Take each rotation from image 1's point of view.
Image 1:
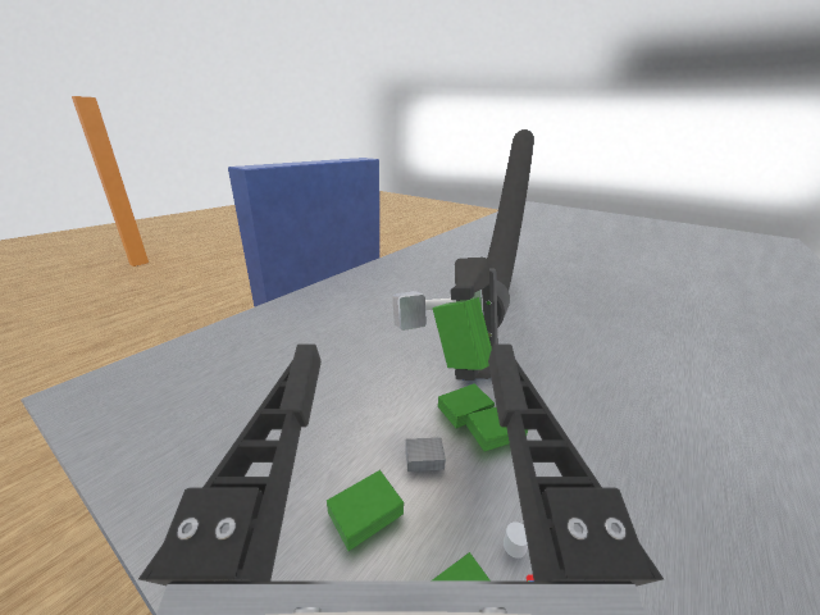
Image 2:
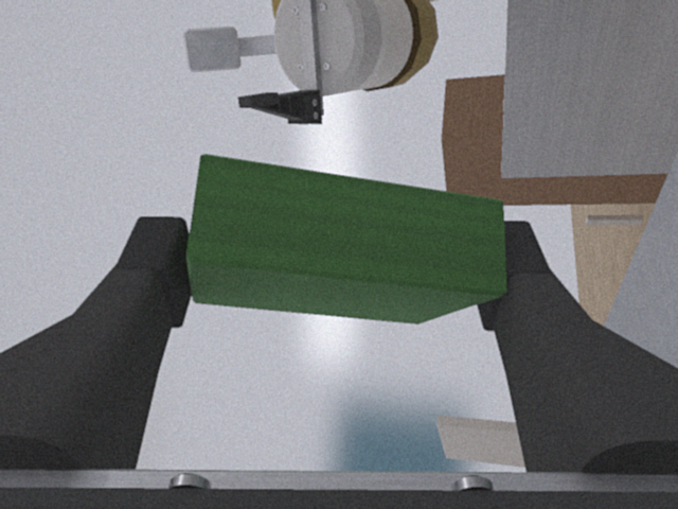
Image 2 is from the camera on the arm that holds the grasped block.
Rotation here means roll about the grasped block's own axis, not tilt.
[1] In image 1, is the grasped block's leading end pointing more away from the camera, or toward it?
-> Toward
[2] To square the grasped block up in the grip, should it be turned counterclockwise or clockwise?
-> Clockwise
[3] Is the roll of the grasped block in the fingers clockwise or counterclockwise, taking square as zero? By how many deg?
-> 13° counterclockwise
